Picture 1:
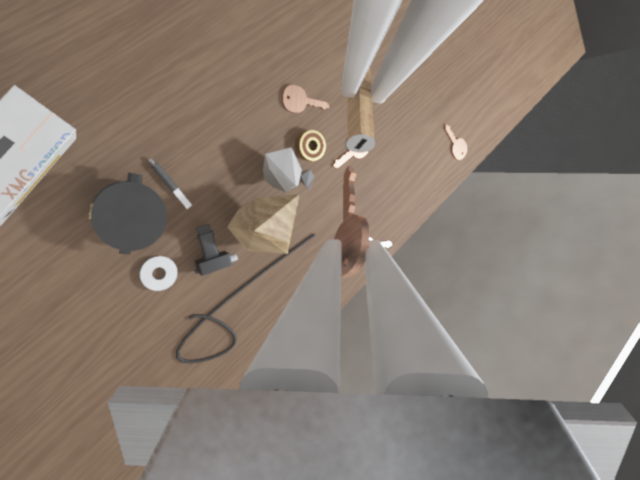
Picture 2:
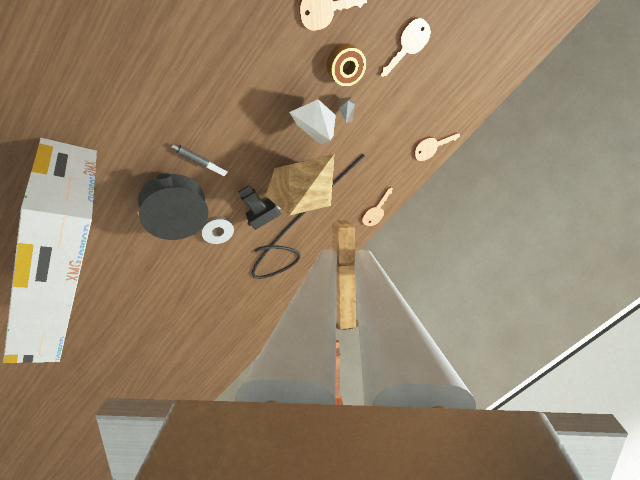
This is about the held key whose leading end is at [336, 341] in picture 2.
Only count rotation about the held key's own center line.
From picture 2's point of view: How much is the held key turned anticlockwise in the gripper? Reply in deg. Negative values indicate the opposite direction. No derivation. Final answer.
28
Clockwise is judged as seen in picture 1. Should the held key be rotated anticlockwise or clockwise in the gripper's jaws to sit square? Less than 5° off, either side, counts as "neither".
Anticlockwise
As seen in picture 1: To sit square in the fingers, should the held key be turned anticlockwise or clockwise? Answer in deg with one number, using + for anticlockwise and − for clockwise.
28
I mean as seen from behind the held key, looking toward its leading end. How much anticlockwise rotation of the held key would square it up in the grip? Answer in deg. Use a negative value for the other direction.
28
